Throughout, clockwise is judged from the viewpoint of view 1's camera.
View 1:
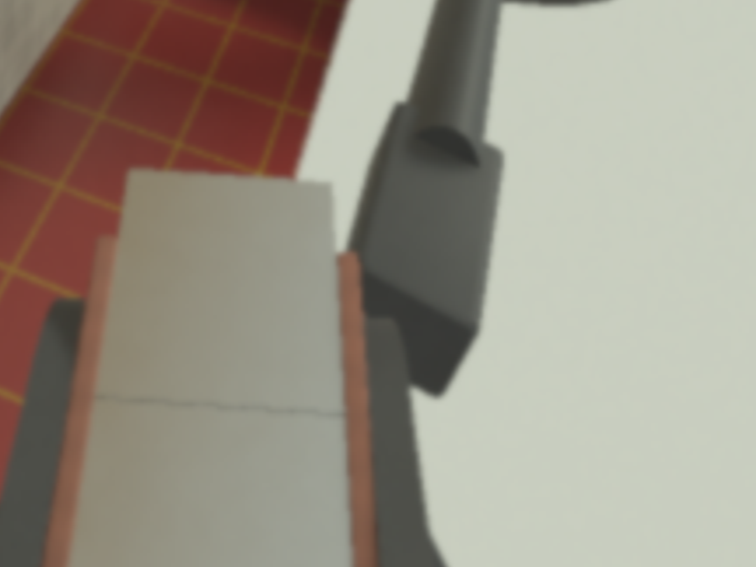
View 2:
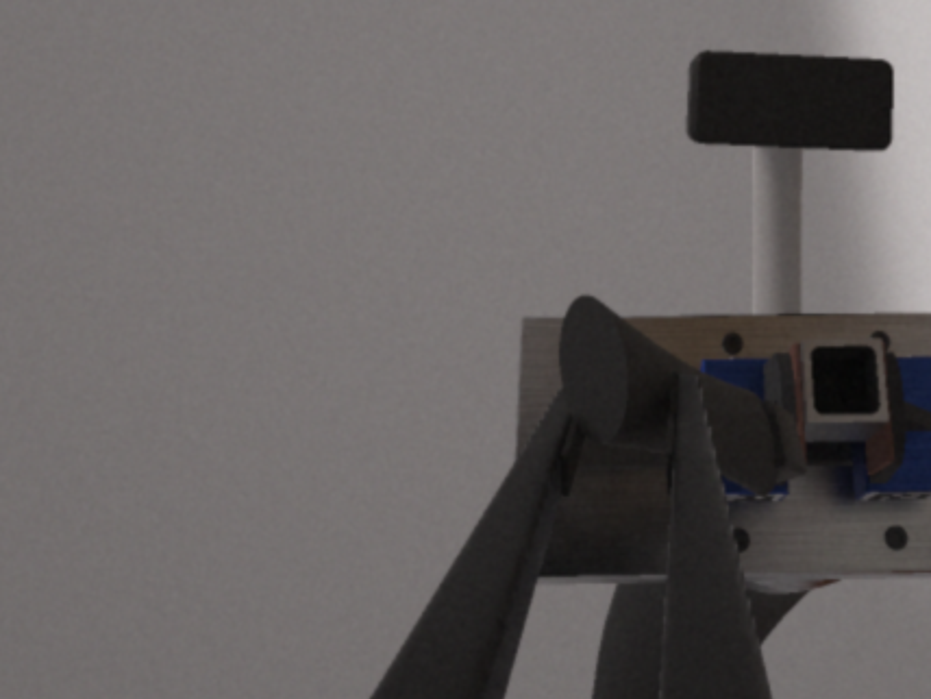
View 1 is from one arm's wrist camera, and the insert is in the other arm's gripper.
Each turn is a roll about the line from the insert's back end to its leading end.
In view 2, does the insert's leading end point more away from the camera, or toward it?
away
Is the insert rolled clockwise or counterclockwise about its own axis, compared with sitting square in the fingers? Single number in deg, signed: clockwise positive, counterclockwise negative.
11.1
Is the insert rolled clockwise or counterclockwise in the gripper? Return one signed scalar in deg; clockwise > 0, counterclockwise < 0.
11.1
